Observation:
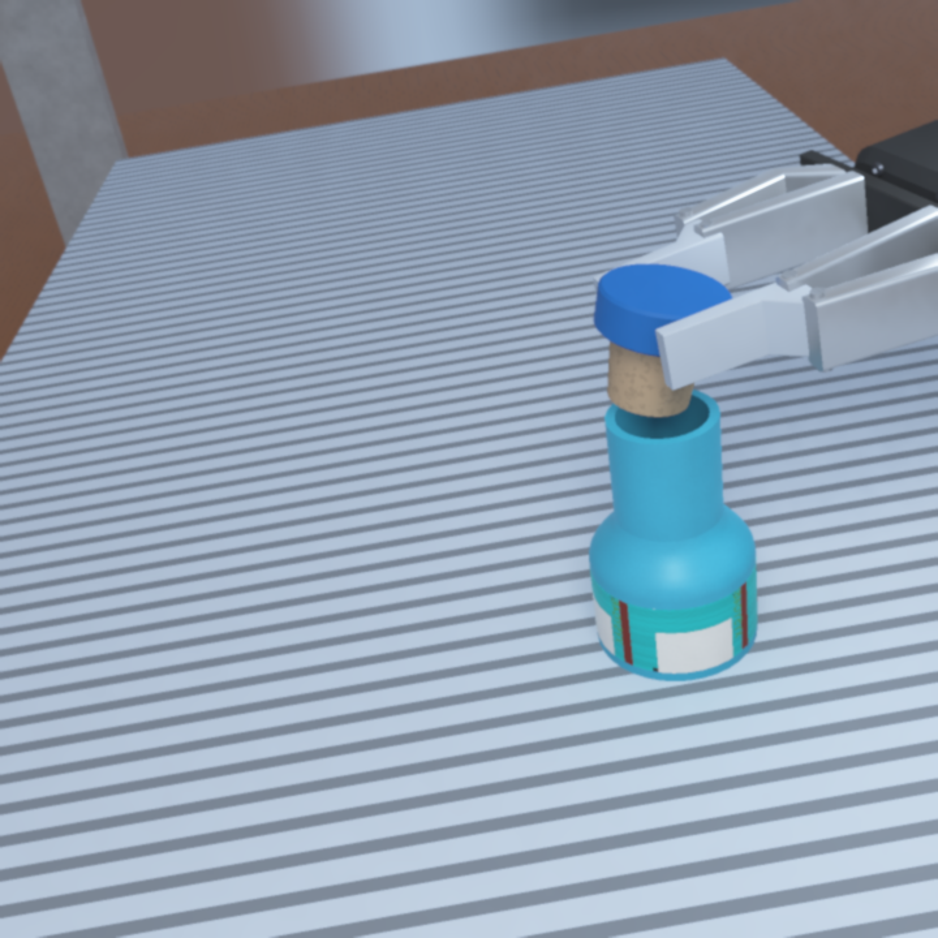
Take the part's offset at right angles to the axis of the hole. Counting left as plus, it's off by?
4.1 mm
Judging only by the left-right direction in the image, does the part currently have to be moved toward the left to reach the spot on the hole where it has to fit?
No
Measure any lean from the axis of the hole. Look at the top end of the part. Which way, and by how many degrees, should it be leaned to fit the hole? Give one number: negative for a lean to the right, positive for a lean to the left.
+12°
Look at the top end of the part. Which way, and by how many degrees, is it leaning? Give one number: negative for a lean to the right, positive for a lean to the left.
-12°
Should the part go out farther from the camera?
No
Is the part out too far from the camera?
Yes
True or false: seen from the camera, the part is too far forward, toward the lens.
False
